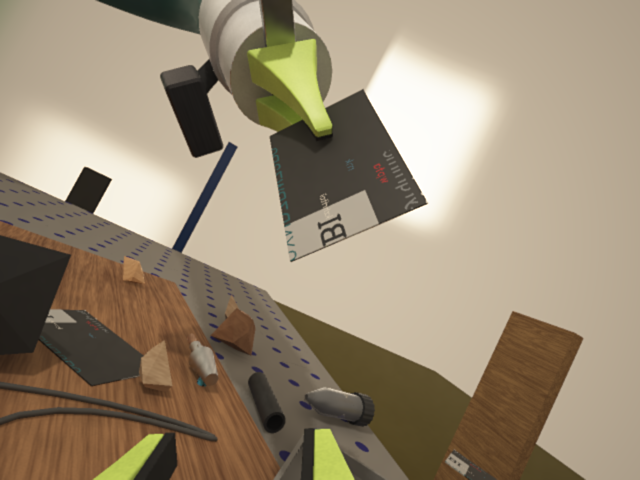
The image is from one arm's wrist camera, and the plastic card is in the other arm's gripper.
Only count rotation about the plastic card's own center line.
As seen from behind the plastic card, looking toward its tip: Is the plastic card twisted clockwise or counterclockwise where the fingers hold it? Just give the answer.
Clockwise

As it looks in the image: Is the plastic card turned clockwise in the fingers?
No
